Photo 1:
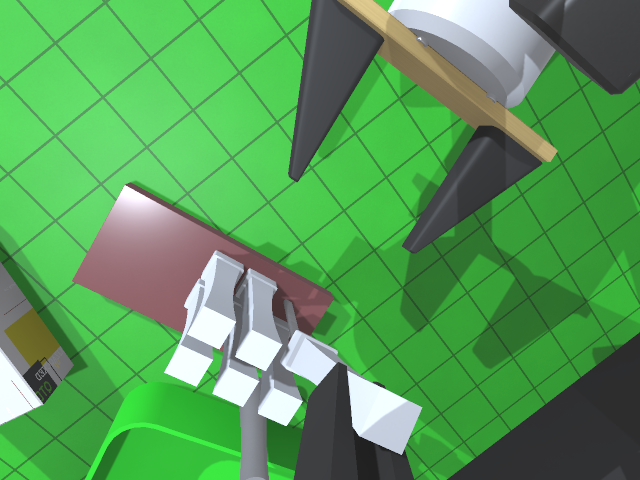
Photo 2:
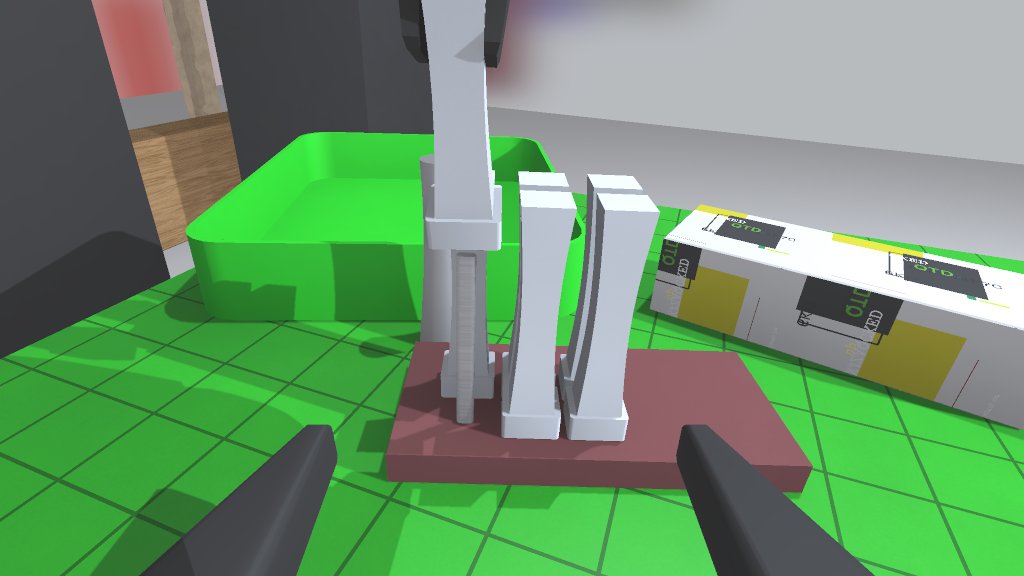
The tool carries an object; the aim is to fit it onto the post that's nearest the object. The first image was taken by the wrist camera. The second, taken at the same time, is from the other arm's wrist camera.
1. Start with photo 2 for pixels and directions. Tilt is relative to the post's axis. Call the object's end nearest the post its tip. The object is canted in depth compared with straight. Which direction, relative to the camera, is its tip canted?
Away from the camera
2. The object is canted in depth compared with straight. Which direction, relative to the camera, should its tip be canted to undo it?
Toward the camera
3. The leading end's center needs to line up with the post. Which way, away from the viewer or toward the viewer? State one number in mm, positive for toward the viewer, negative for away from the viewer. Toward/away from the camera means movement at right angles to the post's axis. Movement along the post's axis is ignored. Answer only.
-4
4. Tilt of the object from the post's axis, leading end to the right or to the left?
right
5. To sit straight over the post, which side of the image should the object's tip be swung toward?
Left
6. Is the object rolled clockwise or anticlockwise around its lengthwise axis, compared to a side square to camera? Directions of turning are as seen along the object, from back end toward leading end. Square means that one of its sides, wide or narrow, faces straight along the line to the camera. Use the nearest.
clockwise
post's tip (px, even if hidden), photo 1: (298, 352)
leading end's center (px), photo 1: (305, 354)
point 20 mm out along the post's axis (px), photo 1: (304, 378)
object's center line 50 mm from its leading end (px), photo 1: (357, 394)
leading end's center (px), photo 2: (466, 230)
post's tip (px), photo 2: (466, 254)
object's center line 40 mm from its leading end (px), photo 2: (458, 64)
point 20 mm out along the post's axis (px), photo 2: (467, 177)
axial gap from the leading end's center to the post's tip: 8 mm
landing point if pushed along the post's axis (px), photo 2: (466, 261)
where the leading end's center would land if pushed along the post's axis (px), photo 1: (303, 344)
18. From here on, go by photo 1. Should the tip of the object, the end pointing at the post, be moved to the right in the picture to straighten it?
Yes
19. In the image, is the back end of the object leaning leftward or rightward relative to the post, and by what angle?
Rightward, 13°
